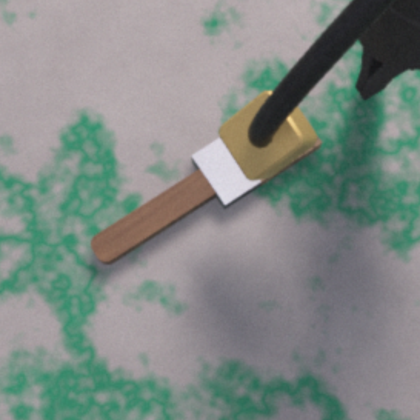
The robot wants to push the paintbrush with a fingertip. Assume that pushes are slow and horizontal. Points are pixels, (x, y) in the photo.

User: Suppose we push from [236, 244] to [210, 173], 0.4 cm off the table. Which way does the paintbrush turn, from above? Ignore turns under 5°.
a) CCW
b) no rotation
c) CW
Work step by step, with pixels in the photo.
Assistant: In the photo, it goes mostly up.
The center of mass is at [214, 178].
The push's line passes through the center of mass.
Pushing up, through the center of mass, slides it with almost no turn.
Answer: b
